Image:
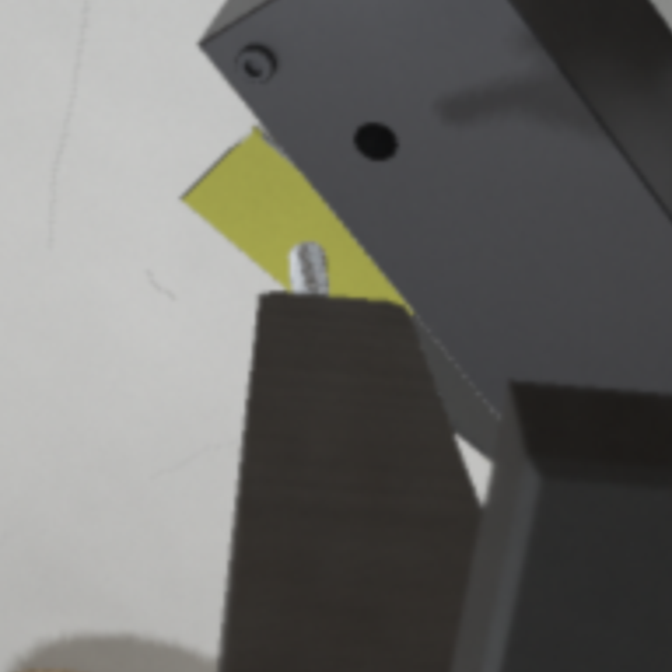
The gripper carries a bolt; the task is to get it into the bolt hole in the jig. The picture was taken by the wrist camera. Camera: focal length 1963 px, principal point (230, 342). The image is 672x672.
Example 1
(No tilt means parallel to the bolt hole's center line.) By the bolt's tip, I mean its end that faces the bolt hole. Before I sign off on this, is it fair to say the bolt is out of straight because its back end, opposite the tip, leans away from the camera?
No
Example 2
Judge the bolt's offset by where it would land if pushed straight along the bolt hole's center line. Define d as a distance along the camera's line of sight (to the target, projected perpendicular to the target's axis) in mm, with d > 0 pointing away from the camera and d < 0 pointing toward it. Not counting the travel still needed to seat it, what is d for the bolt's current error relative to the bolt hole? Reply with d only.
-1.7
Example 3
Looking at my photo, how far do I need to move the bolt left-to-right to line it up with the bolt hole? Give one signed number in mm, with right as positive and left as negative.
+1.0 mm
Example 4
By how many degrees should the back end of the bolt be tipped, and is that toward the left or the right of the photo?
14°, toward the left.
